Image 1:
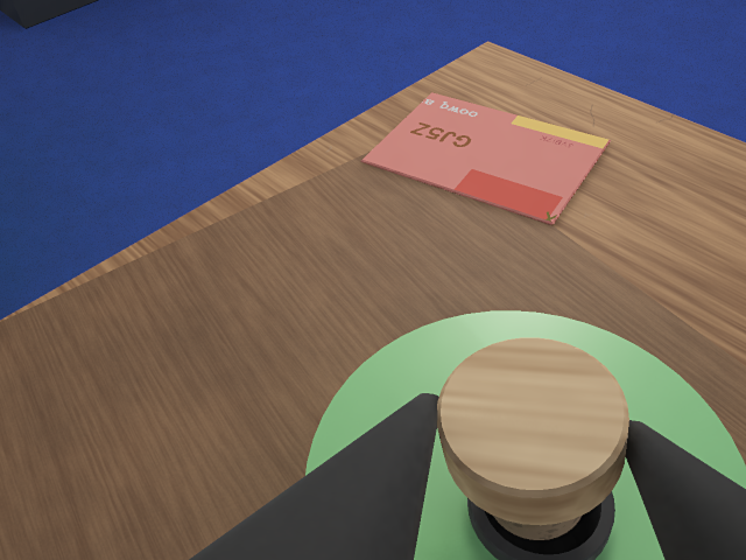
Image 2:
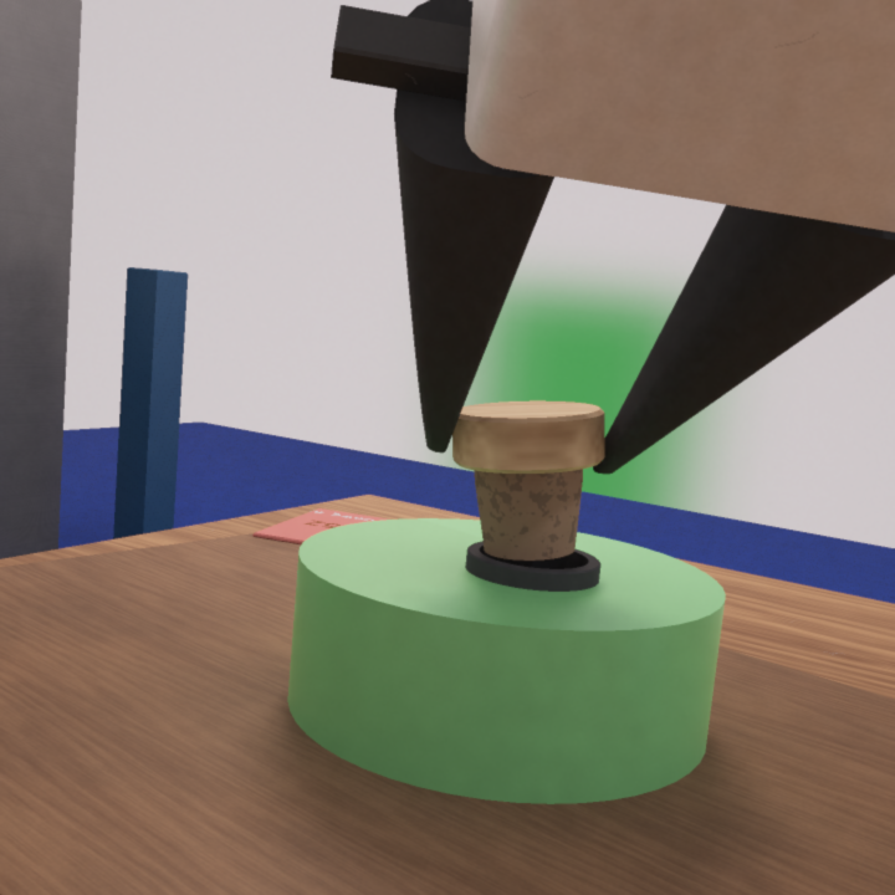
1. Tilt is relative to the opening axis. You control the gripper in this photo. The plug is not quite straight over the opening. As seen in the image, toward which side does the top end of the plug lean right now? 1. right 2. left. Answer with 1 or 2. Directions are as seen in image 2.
2

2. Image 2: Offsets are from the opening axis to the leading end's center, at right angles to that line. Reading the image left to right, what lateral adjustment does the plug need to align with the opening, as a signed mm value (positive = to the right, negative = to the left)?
+1.2 mm

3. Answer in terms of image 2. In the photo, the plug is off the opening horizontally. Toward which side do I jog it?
The right side

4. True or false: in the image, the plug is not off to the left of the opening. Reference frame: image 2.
False

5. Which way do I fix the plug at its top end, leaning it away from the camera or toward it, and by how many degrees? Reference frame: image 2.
Away from the camera, 2°

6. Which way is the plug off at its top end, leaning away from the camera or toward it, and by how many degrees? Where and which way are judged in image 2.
Toward the camera, 2°
